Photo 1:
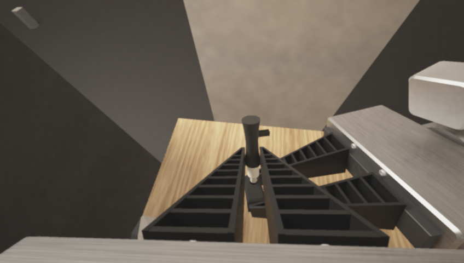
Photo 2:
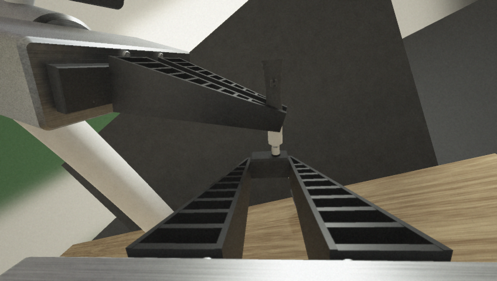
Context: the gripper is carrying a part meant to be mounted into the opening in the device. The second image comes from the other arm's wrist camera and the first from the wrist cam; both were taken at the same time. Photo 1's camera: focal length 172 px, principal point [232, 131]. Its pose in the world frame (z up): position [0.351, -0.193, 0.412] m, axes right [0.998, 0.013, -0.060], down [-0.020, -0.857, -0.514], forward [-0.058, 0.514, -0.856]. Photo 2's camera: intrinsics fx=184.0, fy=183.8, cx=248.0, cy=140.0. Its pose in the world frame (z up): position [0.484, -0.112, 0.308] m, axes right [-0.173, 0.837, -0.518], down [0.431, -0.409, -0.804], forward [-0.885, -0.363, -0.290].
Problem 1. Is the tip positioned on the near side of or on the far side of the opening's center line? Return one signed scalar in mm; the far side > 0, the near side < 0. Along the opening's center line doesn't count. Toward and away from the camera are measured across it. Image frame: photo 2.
-0.3
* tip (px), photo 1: [253, 180]
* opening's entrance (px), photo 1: [253, 181]
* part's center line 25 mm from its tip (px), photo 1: [252, 160]
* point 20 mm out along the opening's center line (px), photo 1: [252, 166]
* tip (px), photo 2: [275, 153]
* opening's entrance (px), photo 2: [275, 154]
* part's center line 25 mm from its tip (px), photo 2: [274, 121]
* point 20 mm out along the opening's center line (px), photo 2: [274, 130]
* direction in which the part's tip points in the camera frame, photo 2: [0.09, 0.92, 0.37]
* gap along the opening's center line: 1.3 mm
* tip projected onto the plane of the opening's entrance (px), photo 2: [275, 154]
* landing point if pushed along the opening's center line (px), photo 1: [253, 181]
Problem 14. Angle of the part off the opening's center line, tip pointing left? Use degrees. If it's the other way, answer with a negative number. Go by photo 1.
-0.1
